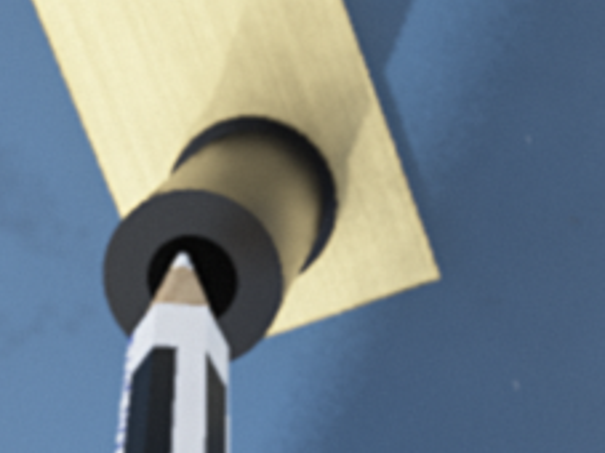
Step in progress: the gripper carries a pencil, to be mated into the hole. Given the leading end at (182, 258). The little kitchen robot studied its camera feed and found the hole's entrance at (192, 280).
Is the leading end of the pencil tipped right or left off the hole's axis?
left
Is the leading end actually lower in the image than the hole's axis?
no
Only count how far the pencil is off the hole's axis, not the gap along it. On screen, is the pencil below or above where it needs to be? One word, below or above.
above
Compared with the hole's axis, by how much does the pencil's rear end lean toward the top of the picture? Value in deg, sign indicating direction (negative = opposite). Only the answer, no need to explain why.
-12
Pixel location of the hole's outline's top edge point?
(191, 234)
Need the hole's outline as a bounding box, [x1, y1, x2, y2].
[146, 234, 238, 325]
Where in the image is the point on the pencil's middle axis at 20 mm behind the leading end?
(178, 345)
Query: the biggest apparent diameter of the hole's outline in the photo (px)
94 px
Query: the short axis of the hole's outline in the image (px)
88 px
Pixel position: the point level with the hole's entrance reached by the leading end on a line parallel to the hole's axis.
(194, 244)
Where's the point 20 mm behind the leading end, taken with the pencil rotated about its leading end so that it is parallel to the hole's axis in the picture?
(142, 305)
